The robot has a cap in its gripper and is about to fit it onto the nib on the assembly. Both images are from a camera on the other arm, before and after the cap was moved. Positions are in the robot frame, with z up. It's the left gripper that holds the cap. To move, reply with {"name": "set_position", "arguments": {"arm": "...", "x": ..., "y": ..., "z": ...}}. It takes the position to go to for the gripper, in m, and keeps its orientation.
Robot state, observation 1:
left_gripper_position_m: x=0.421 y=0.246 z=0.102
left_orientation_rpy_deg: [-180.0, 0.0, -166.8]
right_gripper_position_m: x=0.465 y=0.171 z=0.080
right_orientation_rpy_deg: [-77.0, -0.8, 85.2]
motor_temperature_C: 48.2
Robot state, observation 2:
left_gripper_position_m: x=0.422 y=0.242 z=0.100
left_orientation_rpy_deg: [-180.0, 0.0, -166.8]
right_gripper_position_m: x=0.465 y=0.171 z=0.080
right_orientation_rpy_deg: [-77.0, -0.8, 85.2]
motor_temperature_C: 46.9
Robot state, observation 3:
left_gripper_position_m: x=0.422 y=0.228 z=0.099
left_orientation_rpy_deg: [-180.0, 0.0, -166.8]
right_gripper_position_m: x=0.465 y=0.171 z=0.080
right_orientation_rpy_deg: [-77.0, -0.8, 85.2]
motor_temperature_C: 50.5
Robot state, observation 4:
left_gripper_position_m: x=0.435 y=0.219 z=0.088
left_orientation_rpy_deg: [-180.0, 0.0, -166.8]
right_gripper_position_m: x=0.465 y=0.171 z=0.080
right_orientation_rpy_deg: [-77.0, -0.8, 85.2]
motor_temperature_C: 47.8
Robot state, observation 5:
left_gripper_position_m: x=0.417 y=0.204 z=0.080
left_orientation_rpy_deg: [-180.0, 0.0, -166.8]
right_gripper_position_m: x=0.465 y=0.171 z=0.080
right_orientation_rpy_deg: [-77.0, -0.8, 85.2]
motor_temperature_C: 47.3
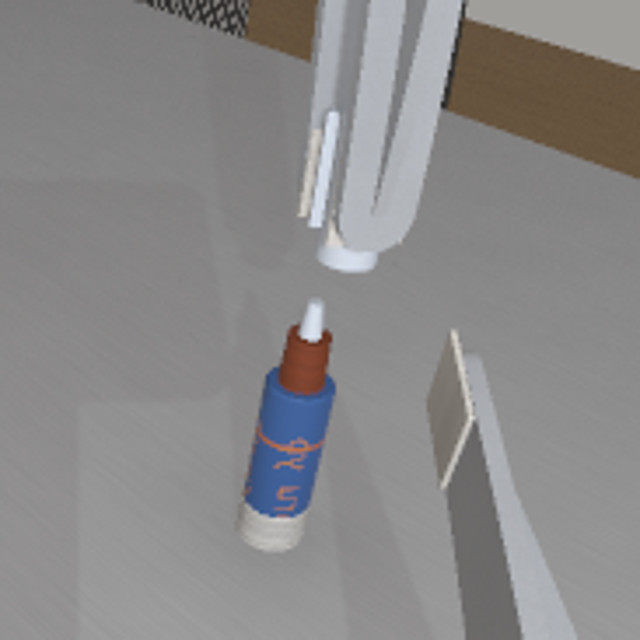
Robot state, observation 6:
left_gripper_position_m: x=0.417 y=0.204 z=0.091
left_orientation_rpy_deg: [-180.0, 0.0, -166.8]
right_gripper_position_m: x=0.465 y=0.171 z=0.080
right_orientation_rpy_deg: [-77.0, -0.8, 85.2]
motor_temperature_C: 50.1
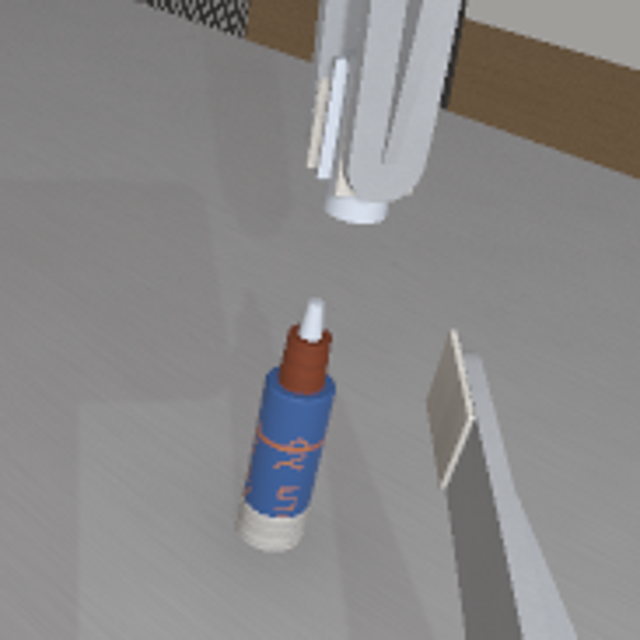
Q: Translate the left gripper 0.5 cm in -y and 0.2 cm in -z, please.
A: {"name": "set_position", "arguments": {"arm": "left", "x": 0.417, "y": 0.199, "z": 0.089}}
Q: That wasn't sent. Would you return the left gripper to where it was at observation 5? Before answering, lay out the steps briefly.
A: Now at x=0.417 y=0.204 z=0.091
Move by x=0.000 y=0.000 z=-0.011
x: 0.417 + 0.000 = 0.417
y: 0.204 + 0.000 = 0.204
z: 0.091 - 0.011 = 0.080
Final answer: {"name": "set_position", "arguments": {"arm": "left", "x": 0.417, "y": 0.204, "z": 0.080}}
